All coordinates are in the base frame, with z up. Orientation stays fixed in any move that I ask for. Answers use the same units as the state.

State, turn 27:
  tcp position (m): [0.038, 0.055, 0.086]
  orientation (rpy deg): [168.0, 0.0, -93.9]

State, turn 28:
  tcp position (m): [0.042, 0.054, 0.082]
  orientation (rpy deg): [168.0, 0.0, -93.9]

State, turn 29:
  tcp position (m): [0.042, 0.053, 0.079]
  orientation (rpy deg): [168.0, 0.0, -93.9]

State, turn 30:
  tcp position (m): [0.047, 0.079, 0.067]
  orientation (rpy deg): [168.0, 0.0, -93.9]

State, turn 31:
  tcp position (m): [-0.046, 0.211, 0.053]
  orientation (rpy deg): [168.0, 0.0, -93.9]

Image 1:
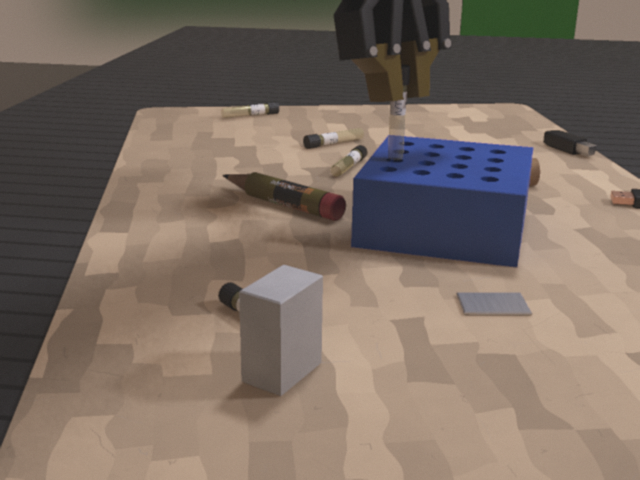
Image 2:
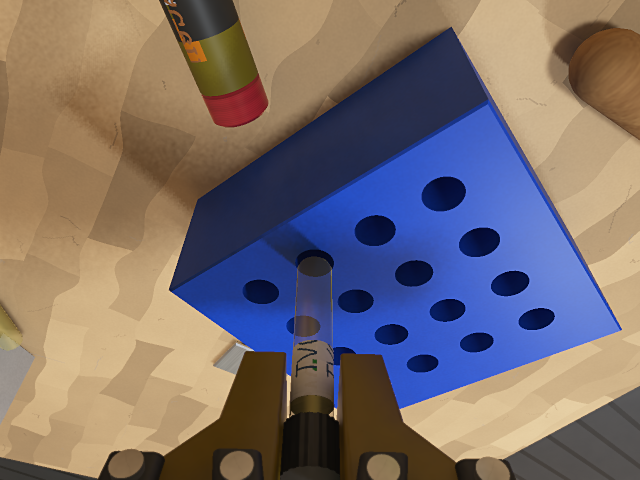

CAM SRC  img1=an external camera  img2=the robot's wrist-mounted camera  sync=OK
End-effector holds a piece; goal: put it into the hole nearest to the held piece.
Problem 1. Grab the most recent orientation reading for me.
[168.0, 0.0, -93.9]
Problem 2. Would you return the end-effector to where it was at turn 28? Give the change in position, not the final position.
[0.088, -0.157, 0.029]
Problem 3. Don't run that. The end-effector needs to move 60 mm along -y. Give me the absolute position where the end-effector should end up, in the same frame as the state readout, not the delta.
[-0.046, 0.151, 0.053]
